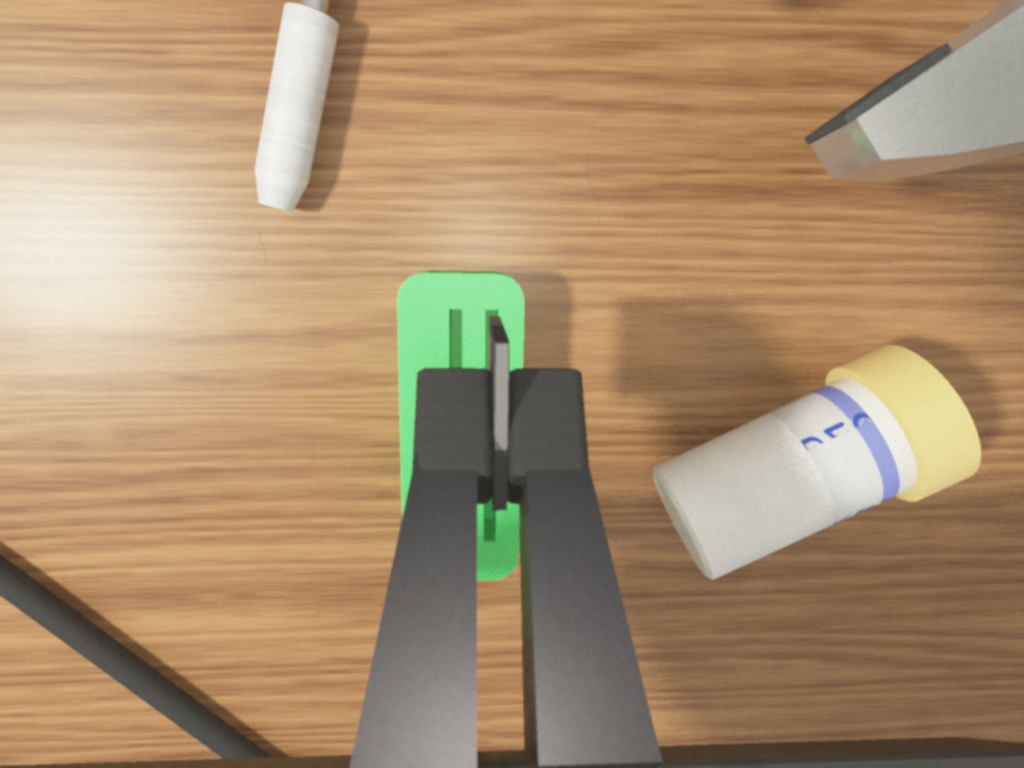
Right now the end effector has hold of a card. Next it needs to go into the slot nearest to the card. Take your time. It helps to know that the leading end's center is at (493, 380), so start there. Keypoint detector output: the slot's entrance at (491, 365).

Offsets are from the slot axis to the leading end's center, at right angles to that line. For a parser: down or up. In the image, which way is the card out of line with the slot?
up

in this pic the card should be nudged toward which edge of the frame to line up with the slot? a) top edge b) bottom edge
b

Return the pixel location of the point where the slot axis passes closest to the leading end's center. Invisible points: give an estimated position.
(494, 388)

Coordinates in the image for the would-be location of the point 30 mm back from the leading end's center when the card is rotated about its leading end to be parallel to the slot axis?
(499, 425)

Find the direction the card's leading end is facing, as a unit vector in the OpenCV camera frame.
[-0.06, -0.22, 0.97]

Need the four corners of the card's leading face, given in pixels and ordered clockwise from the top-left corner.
(488, 315), (500, 315), (498, 441), (487, 441)

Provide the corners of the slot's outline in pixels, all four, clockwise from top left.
(485, 309), (498, 309), (497, 419), (484, 419)

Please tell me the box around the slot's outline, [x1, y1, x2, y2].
[484, 309, 498, 419]

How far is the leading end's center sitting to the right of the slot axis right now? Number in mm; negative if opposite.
0.0

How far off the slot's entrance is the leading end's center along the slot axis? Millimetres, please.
Hard to tell when looking along the axis: probably 15 to 30 mm. A side view would help.

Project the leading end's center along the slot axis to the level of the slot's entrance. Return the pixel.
(491, 359)

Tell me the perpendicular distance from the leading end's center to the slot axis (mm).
1.5 mm
